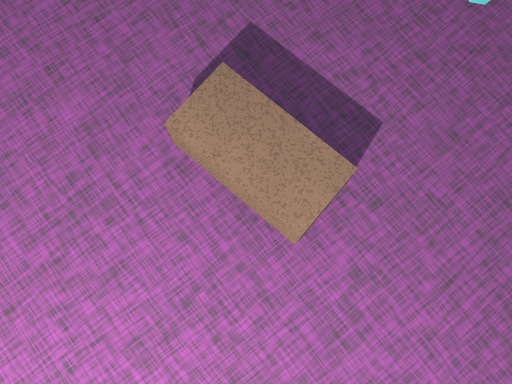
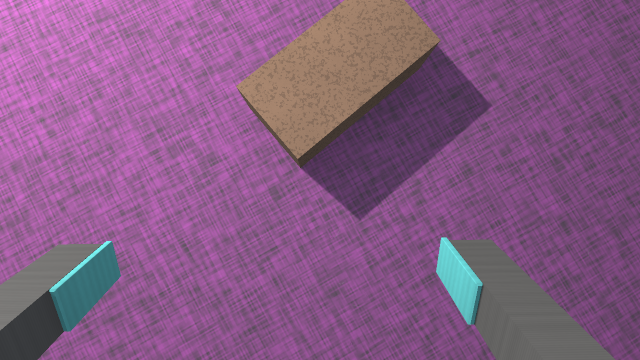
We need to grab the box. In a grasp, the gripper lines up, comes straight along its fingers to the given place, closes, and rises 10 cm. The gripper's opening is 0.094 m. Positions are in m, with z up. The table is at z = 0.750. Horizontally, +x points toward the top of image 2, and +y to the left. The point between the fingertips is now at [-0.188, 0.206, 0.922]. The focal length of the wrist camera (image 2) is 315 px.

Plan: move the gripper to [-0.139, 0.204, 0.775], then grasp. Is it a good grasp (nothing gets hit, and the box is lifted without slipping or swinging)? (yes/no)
no

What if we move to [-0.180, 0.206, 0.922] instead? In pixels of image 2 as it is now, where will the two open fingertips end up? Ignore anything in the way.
[117, 230] and [435, 226]

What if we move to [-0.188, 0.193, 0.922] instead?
[162, 258] and [481, 254]
